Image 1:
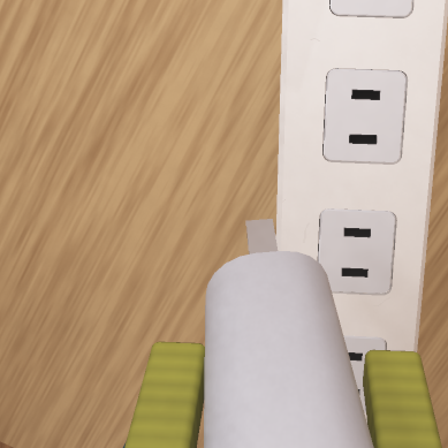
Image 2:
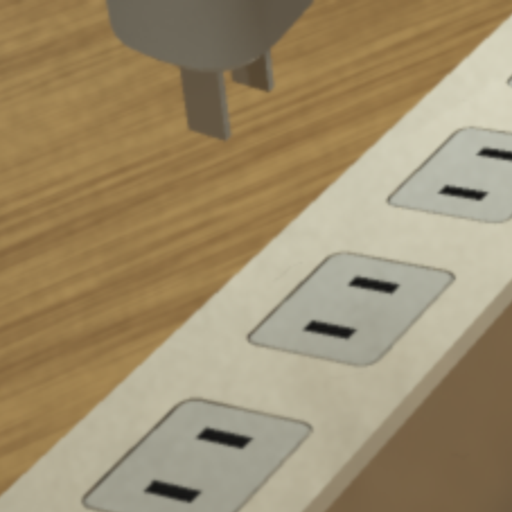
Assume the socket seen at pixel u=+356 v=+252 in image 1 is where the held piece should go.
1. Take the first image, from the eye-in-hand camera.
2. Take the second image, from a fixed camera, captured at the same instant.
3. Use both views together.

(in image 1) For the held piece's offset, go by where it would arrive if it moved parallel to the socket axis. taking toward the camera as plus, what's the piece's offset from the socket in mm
+18.0 mm
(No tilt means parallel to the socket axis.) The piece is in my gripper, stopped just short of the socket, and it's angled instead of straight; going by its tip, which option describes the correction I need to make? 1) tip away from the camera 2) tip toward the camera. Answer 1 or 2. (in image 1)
1
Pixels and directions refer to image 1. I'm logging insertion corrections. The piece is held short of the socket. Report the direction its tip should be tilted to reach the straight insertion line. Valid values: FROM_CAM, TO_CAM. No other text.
FROM_CAM
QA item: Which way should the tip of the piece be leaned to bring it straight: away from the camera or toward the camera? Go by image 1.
The tip should be leaned 8° away from the camera.
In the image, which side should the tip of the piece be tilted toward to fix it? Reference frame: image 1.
Right
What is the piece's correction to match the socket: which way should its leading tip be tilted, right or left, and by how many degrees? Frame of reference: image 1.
Right, 9 degrees
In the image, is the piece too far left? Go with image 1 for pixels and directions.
Yes
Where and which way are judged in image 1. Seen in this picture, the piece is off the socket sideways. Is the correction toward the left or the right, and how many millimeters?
Toward the right, 25.1 mm
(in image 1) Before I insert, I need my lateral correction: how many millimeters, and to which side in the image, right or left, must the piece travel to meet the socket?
25.1 mm, right
